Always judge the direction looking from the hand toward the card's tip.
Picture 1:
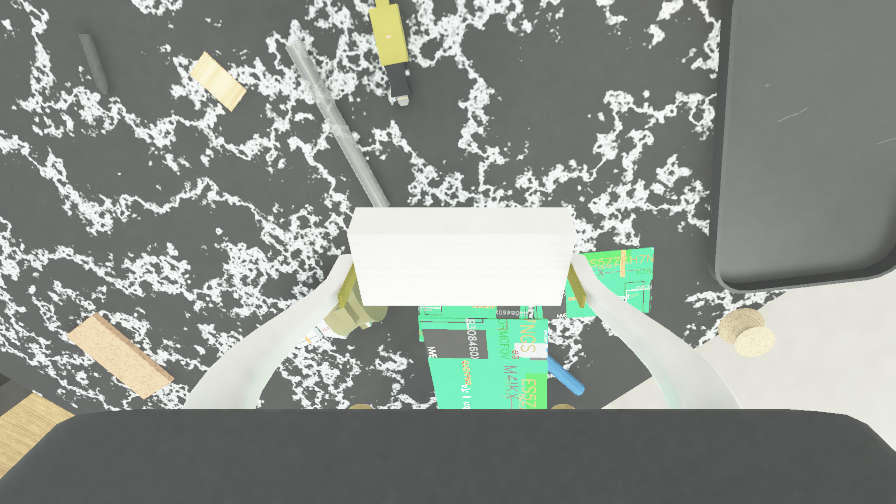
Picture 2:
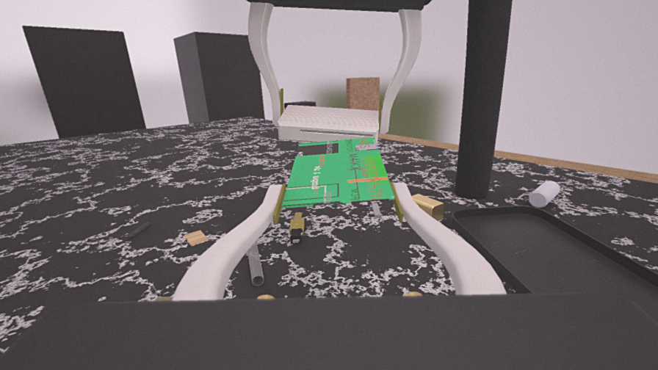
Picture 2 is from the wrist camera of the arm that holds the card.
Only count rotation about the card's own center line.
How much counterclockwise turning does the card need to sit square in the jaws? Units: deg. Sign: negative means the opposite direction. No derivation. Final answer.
-4

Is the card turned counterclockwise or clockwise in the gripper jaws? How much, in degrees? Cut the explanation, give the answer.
counterclockwise, 4°
